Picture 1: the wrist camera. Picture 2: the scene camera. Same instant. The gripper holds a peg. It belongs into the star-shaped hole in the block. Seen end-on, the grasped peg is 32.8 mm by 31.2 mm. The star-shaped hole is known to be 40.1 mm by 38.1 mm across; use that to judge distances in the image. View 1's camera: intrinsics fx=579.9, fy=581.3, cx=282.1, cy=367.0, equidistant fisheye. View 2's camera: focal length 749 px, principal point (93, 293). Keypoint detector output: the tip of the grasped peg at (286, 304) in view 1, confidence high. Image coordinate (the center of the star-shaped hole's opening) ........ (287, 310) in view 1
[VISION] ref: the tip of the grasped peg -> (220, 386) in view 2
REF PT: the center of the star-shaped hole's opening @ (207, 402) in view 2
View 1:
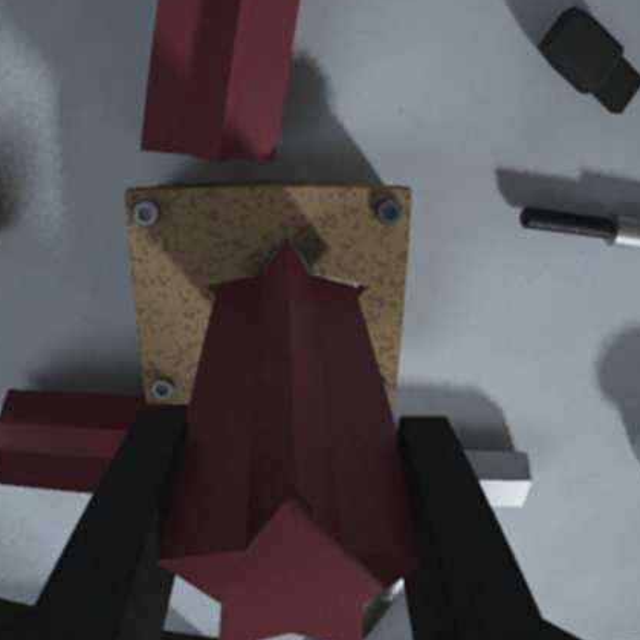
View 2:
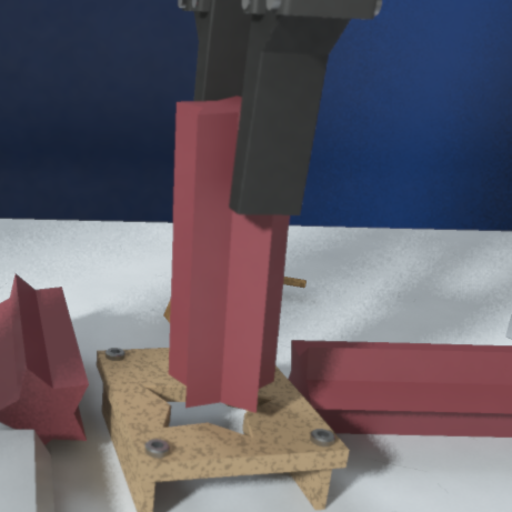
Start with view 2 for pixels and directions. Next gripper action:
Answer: Tilt the peg's tail end 2.4° to the right and 2.4° further from the camera, pivoting on its tip. Move the peg 3.4 mm to the left and 1.5 mm nearer to the camera. Then slide it straight in.
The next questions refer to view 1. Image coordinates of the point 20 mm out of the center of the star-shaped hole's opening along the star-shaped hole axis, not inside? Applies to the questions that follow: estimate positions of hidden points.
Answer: (285, 343)
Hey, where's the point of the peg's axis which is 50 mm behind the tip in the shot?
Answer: (288, 425)
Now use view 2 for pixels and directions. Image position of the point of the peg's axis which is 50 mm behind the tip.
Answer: (230, 231)
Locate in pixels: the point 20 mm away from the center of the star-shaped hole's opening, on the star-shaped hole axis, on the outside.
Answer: (214, 343)
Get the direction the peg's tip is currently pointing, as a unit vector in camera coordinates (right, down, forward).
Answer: [0.01, 0.92, 0.39]
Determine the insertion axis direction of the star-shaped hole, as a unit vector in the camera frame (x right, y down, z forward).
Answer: [-0.04, 0.93, 0.36]
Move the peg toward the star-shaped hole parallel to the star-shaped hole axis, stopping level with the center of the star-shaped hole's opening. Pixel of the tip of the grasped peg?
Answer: (219, 401)
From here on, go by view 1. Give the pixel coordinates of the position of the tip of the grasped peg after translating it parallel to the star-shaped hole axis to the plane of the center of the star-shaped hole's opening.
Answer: (286, 296)
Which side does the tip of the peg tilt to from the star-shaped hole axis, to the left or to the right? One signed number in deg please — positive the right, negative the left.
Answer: -1.5
